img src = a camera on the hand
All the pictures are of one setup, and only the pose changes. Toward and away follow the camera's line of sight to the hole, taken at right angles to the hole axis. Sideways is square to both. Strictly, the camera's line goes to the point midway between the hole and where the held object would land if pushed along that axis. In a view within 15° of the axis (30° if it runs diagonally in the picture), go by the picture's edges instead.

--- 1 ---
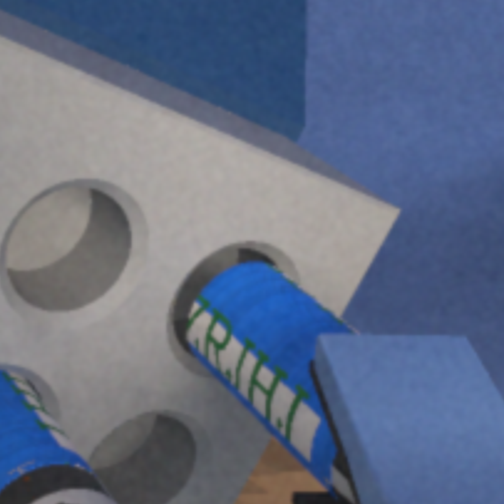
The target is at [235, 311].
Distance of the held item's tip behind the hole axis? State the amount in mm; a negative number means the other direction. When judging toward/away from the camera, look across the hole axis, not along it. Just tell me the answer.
0
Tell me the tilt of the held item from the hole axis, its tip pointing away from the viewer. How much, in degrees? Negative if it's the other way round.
0
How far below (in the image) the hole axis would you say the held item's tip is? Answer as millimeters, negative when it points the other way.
0
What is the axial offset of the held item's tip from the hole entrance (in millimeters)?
1 mm

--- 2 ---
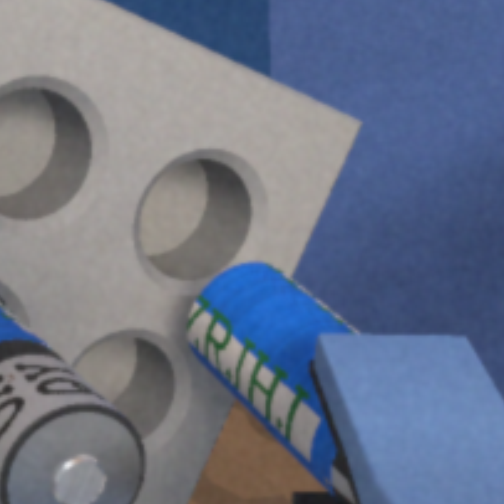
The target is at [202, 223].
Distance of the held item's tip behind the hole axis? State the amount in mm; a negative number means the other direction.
7
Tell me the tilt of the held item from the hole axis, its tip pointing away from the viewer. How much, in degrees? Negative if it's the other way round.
-5
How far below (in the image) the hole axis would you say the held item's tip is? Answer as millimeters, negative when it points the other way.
7
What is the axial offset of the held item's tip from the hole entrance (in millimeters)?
7 mm

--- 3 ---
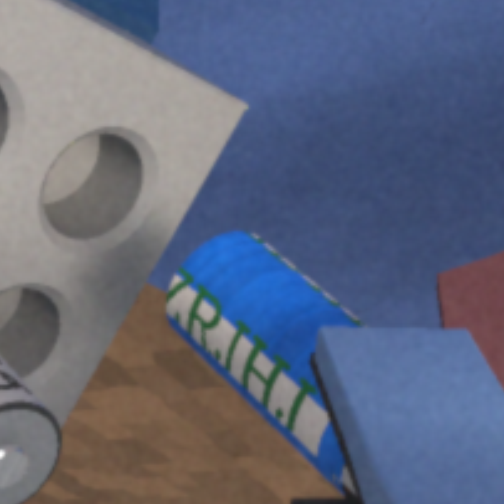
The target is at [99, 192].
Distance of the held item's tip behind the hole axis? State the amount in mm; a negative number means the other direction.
0
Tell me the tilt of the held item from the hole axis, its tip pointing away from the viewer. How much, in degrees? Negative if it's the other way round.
-4
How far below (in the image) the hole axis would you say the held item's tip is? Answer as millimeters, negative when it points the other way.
0
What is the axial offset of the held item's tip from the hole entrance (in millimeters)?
27 mm

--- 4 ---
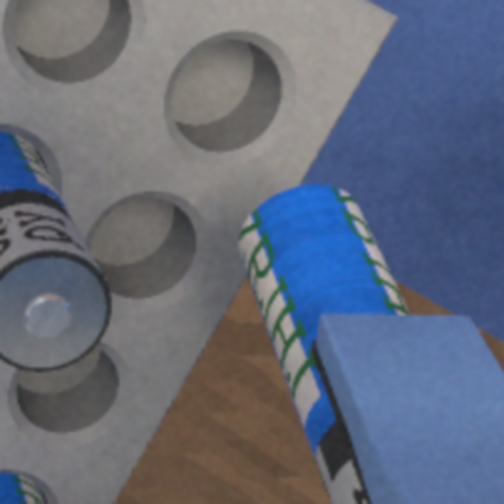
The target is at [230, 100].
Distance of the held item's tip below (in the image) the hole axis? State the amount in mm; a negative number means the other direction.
7
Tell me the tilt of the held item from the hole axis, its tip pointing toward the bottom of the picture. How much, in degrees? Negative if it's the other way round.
-18
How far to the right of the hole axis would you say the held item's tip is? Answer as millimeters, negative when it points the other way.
0
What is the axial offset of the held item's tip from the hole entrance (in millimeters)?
27 mm

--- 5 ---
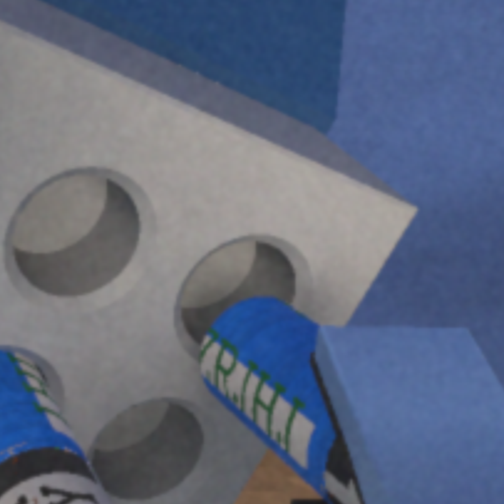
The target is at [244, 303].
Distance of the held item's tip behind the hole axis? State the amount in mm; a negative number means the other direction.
5
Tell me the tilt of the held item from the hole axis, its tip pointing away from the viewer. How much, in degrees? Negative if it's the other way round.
7
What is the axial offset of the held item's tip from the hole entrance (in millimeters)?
2 mm

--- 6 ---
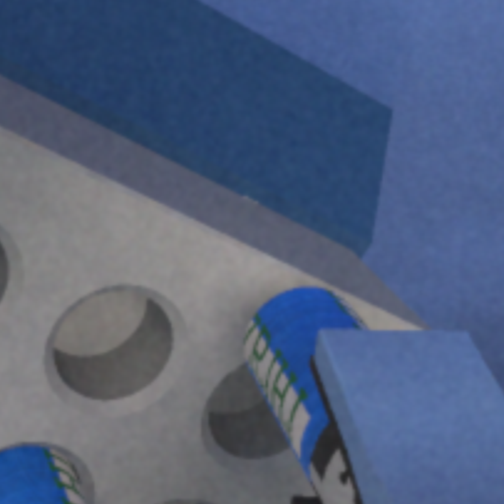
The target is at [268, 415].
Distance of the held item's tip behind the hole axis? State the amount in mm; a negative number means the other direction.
-9
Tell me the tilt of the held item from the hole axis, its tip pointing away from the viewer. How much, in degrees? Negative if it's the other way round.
9
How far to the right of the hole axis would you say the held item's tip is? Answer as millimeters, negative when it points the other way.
9
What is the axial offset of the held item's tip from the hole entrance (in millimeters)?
3 mm

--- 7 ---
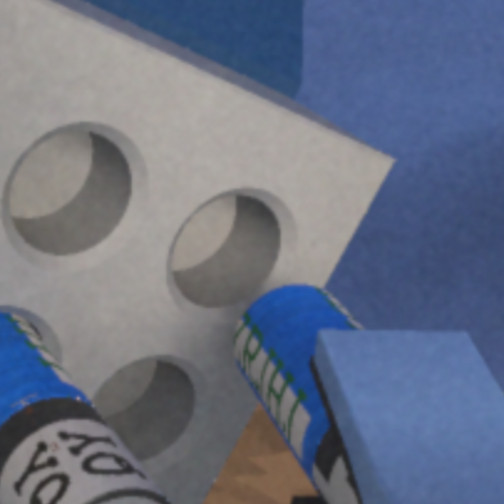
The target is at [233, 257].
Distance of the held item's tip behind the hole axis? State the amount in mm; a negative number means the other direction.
8
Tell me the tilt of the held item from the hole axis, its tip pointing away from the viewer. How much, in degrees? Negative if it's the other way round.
14
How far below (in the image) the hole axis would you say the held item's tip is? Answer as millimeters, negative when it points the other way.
3
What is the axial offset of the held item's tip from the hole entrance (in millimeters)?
8 mm

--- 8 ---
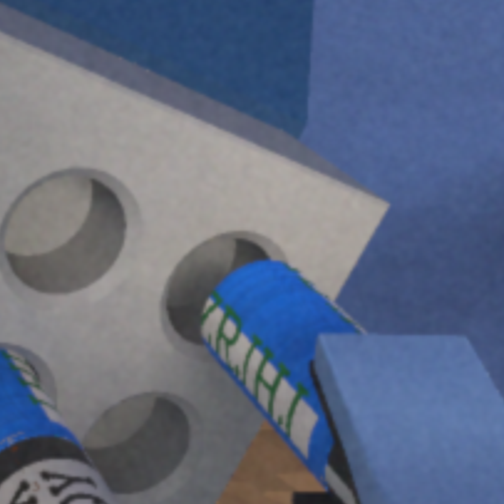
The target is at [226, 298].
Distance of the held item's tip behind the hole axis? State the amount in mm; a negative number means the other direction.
-1
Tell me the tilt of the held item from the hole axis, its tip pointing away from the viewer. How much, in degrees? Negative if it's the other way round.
1
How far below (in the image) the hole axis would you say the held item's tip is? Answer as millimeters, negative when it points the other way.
-1
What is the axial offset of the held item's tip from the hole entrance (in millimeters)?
8 mm
